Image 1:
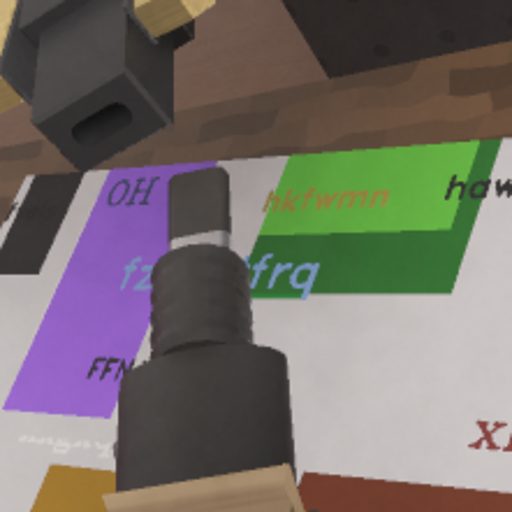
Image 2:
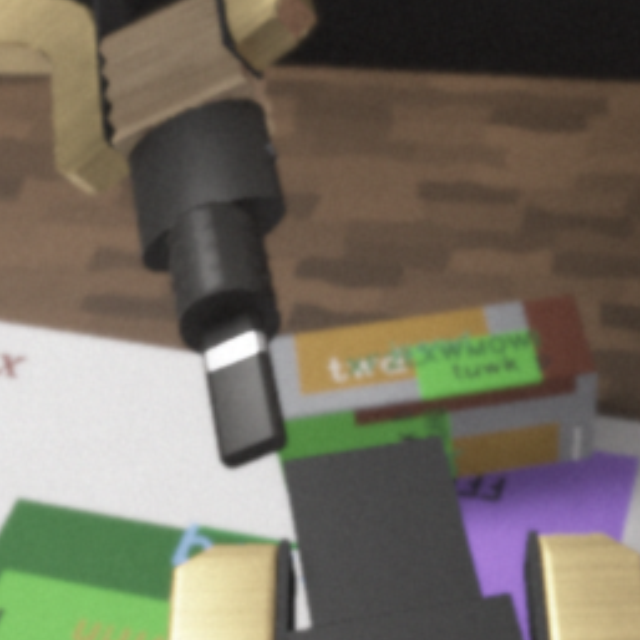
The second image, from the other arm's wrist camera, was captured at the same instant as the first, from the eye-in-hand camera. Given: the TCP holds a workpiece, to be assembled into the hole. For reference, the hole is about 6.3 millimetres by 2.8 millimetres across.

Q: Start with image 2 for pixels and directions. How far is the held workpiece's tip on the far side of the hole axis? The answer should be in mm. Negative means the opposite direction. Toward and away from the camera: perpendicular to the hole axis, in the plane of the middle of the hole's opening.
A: +4.8

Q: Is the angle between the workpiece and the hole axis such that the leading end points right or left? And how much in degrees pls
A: Right, 1.0°

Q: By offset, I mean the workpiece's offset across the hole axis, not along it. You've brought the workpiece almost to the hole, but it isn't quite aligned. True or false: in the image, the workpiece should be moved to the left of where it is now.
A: False

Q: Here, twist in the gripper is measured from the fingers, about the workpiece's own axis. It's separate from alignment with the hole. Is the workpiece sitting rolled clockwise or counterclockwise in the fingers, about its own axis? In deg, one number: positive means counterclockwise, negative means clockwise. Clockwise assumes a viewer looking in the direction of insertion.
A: +14.2

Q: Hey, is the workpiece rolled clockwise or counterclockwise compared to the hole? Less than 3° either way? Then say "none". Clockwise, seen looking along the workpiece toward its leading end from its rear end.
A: Clockwise

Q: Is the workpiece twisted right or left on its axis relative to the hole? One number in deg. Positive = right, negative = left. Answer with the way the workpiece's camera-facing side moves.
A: -20.1

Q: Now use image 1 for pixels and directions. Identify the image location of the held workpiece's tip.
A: (198, 178)

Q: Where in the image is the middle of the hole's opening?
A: (102, 125)

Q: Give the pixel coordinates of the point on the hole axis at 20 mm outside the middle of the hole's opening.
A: (92, 278)

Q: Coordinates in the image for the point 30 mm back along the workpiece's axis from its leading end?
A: (204, 437)

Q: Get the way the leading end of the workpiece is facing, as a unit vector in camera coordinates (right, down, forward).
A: [-0.07, -0.82, 0.57]

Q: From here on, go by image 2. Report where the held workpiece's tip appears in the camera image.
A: (254, 453)

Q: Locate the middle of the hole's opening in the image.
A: (363, 476)

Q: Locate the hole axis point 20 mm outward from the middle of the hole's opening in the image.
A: (320, 274)

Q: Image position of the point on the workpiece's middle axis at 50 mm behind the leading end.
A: (178, 42)

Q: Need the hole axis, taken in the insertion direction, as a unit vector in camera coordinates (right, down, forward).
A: [0.21, 0.83, -0.52]

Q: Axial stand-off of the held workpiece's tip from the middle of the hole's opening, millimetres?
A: 7.4 mm

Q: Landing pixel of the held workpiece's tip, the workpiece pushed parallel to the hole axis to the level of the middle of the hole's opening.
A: (267, 533)

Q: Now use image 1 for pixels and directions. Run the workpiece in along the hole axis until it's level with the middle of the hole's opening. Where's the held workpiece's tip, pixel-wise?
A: (198, 125)
